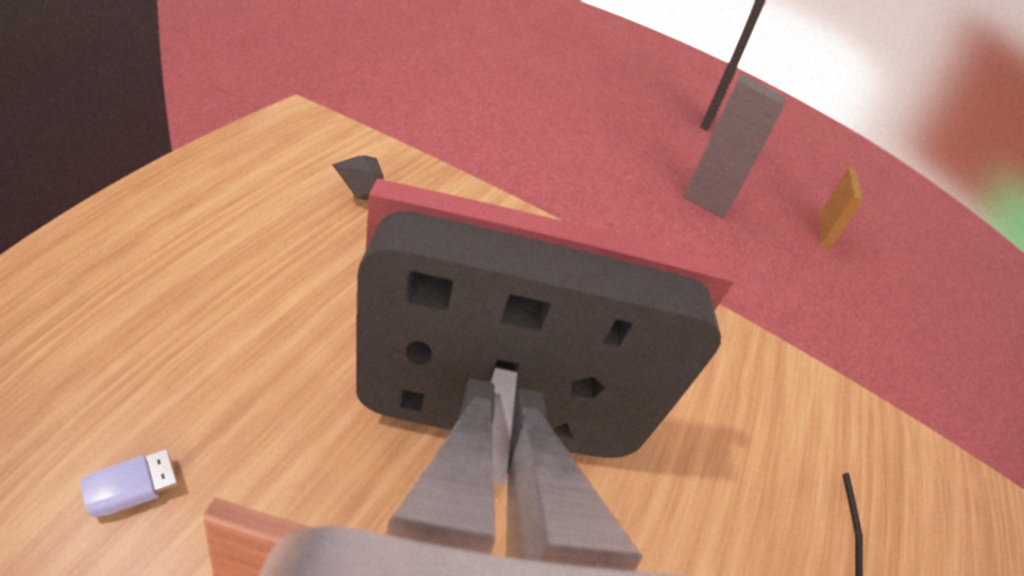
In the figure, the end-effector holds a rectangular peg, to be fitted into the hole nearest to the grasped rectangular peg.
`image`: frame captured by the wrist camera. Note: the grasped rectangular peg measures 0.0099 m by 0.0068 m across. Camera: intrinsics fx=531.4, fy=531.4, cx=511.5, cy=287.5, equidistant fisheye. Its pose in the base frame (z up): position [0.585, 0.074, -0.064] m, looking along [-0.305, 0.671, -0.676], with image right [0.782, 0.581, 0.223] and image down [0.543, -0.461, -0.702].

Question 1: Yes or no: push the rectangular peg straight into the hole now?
Yes. It's lined up and straight, so guide it straight in.
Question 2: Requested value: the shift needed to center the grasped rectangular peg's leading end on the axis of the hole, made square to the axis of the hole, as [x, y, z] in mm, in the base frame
[0.1, 0.0, 0.0]
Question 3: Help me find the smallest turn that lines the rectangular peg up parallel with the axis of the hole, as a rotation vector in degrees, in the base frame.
[0, 0, 0]
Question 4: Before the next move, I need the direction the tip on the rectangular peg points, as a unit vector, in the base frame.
[-0.52, 0.85, 0.00]
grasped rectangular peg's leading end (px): [502, 379]
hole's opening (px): [504, 371]
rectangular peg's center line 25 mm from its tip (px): [494, 448]
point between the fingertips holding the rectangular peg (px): [499, 410]
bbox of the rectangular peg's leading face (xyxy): [489, 368, 517, 390]
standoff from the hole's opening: 3.1 mm
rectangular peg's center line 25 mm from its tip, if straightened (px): [494, 448]
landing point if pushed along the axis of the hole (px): [503, 371]
